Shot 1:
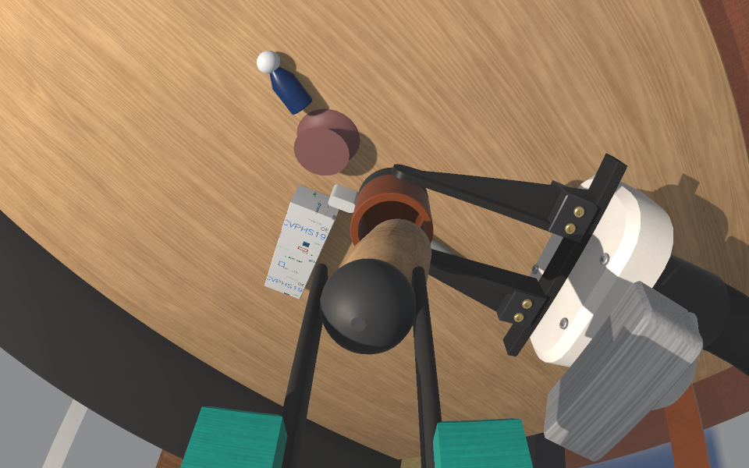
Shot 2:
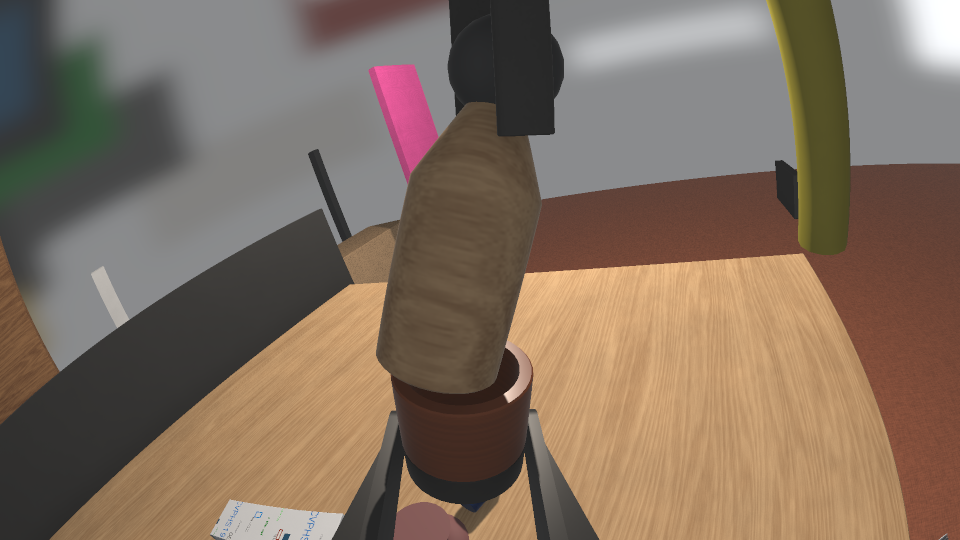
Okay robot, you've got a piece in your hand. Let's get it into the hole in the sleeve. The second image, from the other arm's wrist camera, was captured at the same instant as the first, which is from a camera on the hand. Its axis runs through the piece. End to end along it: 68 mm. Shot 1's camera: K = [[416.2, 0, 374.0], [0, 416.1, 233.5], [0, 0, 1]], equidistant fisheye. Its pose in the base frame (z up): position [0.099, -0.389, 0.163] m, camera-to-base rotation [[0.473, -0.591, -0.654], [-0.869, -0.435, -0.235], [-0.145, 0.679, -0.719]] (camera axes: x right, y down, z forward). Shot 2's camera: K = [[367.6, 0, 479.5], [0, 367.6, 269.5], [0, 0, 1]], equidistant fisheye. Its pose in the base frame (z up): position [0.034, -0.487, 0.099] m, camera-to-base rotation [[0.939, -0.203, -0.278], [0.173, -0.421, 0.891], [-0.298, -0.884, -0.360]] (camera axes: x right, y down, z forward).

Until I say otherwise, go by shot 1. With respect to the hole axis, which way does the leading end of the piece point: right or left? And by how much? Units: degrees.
Right, 7°
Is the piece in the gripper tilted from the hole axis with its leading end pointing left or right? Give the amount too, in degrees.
Right, 7°
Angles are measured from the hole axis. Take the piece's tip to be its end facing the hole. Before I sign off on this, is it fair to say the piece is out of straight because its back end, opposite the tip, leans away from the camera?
No
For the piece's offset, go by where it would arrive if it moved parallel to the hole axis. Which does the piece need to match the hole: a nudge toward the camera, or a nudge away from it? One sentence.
It needs a nudge toward the camera.
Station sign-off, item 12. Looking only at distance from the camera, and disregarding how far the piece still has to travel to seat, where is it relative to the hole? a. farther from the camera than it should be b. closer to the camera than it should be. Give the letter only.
a
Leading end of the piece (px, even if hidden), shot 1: [397, 252]
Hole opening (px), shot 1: [391, 232]
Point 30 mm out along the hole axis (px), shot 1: [389, 277]
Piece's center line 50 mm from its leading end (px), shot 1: [373, 295]
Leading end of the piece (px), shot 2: [436, 363]
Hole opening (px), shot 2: [461, 366]
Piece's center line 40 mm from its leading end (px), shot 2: [484, 156]
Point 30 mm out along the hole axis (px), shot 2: [459, 225]
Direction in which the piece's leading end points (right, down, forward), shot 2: [-0.23, 0.96, 0.16]
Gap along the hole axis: 4 mm
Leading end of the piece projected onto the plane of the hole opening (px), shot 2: [437, 378]
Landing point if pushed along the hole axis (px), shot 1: [397, 246]
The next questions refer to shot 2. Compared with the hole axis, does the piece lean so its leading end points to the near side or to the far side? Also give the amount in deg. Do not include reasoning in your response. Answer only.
Near side, 11°
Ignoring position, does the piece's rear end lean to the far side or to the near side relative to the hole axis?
Far side
